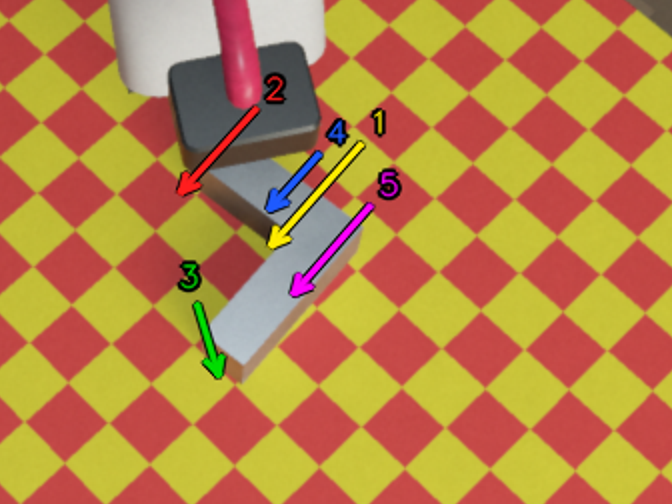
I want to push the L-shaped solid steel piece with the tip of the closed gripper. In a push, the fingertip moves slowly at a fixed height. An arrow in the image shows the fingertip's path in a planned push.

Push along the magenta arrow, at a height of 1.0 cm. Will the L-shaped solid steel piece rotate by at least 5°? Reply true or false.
true
